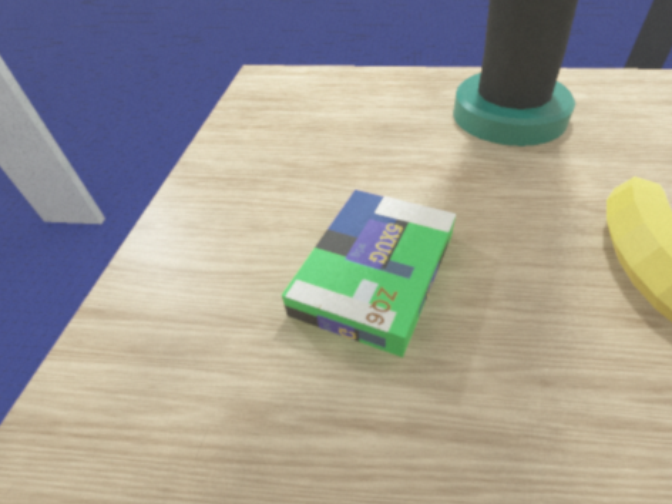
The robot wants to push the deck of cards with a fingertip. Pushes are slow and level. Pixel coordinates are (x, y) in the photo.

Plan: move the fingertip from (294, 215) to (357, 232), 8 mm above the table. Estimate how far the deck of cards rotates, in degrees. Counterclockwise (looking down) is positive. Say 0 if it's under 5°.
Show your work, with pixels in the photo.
In the photo, it goes mostly right.
The center of mass is at (375, 262).
The push's line passes above the center of mass.
Pushing right, above the center of mass, turns it clockwise.
Answer: -18
